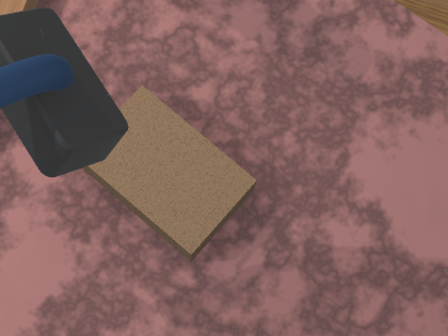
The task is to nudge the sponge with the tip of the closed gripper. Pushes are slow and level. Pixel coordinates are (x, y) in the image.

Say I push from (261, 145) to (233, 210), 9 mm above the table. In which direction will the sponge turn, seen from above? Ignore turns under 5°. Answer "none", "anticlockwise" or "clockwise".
clockwise
